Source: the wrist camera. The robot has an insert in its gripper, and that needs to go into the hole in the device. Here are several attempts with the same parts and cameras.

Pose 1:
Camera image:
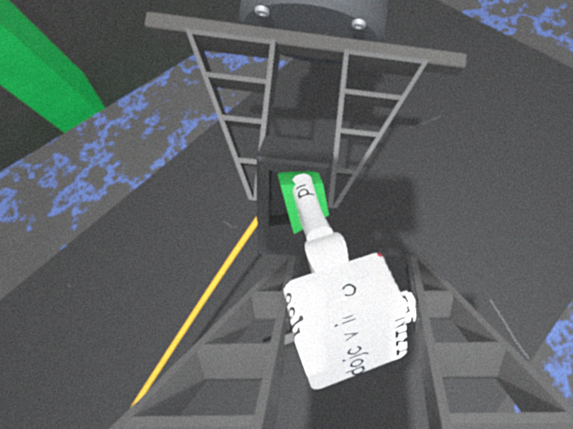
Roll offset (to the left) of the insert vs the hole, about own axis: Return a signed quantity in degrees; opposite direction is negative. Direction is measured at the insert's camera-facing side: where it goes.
13
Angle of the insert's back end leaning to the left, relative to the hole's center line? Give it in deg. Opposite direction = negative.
-19
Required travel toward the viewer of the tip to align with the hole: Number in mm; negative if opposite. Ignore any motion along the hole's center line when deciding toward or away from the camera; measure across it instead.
-8
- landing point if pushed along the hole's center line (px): (301, 184)

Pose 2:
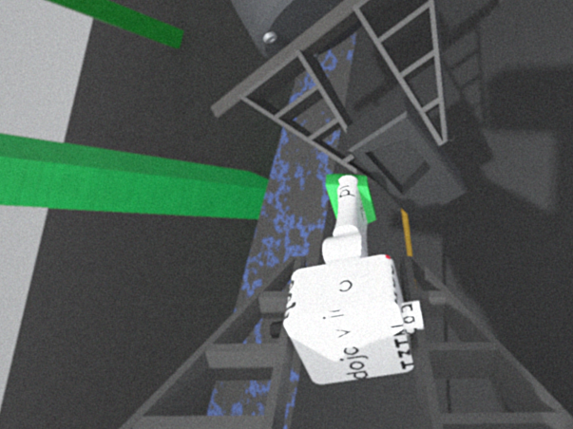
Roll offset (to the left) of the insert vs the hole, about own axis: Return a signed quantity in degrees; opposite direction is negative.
-24
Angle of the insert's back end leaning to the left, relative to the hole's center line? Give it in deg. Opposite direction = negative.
2
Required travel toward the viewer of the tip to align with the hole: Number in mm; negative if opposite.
2
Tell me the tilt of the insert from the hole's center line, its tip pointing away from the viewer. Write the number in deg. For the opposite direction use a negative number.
4
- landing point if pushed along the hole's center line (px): (352, 178)

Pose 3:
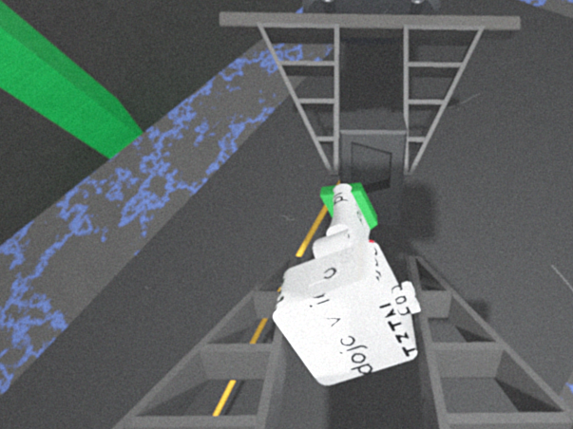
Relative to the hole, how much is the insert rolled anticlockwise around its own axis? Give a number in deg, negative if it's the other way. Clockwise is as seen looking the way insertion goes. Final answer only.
25
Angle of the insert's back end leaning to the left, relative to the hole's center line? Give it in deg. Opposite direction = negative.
0
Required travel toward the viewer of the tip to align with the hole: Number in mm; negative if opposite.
3
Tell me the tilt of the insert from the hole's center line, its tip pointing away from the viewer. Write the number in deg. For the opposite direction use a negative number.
7
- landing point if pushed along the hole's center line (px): (352, 178)

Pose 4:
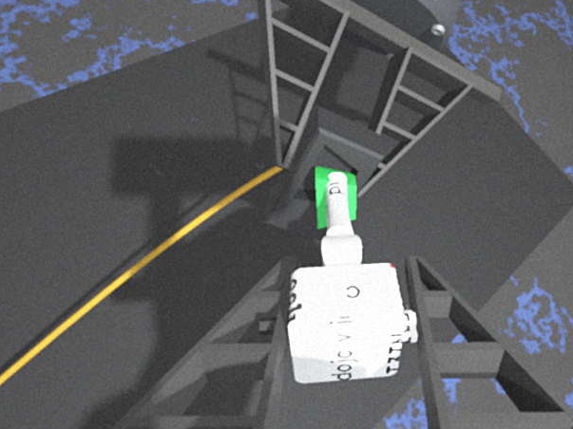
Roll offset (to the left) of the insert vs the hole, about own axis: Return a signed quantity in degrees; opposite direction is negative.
29
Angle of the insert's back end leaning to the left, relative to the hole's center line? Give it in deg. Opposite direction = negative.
0
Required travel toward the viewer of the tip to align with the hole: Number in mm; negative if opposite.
2
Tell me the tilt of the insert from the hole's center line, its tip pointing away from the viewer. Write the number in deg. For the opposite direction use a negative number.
0
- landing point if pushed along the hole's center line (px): (335, 185)

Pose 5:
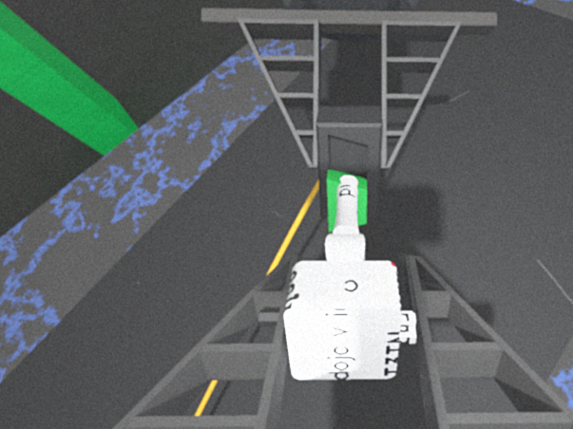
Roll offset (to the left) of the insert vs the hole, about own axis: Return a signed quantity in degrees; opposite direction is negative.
0
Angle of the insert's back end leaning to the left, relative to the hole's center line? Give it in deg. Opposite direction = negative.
0
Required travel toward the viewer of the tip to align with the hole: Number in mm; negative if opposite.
0
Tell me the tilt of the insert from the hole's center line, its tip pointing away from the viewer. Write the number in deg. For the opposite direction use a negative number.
0
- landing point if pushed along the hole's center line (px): (348, 163)
